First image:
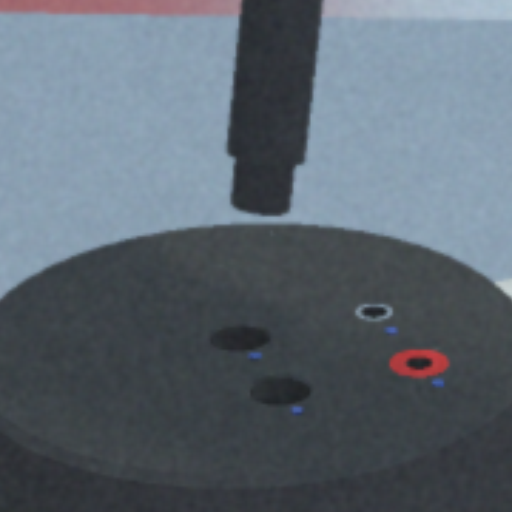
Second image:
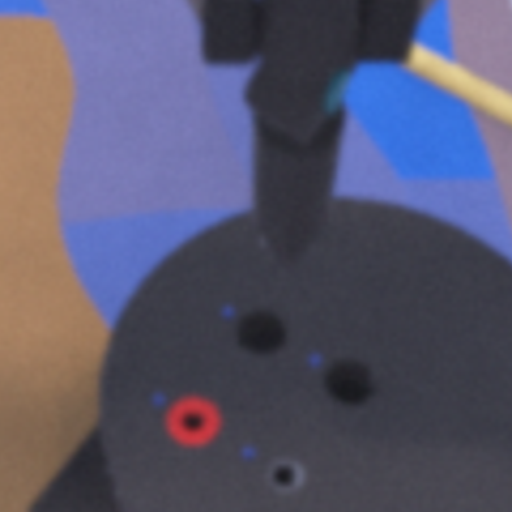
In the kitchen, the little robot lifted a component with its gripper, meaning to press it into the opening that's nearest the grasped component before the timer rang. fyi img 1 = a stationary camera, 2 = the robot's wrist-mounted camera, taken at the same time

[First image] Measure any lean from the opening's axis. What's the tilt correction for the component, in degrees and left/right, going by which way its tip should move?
9° right
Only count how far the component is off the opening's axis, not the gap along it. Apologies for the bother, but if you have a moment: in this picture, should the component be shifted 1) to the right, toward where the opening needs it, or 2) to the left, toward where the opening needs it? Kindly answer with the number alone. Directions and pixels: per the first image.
1
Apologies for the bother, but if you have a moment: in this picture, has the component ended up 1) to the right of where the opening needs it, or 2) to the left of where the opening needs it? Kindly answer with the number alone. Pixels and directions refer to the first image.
2
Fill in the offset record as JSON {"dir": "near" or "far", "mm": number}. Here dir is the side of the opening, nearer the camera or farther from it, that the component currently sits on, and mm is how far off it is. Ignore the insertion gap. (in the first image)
{"dir": "far", "mm": 3}
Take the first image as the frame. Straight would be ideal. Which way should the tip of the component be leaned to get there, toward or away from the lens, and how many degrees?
Away from the lens, 9°
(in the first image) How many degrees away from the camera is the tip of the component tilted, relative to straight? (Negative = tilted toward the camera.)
-9°
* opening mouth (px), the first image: (280, 389)
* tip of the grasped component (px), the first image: (260, 207)
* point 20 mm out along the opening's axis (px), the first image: (275, 276)
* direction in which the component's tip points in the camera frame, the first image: [-0.15, 0.91, 0.39]
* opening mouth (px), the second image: (261, 331)
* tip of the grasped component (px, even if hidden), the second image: (288, 240)
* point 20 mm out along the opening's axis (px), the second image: (265, 270)
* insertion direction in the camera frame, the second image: [0.01, 0.41, 0.91]
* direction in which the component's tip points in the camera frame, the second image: [0.03, 0.20, 0.98]
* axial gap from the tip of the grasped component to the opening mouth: 30 mm
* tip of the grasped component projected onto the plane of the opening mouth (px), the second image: (279, 338)
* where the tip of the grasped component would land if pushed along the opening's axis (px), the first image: (268, 380)
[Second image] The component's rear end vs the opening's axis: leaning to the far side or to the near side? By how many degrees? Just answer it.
12° to the near side
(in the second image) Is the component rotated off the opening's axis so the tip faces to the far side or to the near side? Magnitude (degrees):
12° to the far side
